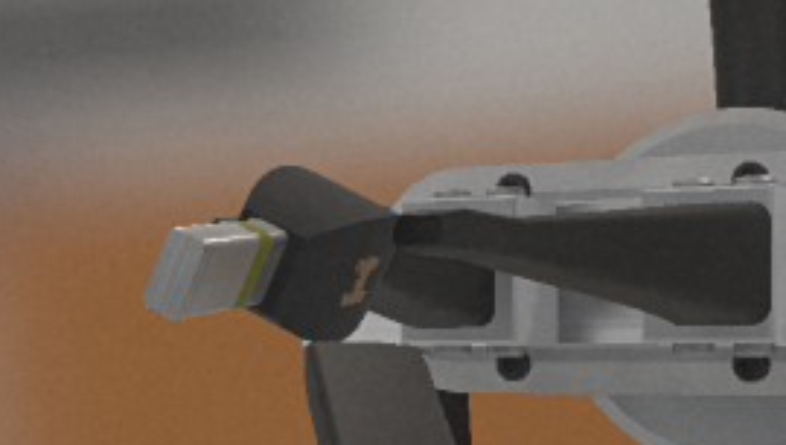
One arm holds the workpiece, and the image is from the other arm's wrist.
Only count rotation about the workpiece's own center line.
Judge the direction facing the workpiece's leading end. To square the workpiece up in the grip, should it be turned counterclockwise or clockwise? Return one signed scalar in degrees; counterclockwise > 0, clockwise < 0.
27
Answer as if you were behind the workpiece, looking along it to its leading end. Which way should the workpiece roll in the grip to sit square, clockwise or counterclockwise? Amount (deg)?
27° clockwise
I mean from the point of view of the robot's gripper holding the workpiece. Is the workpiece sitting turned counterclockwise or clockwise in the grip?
Counterclockwise
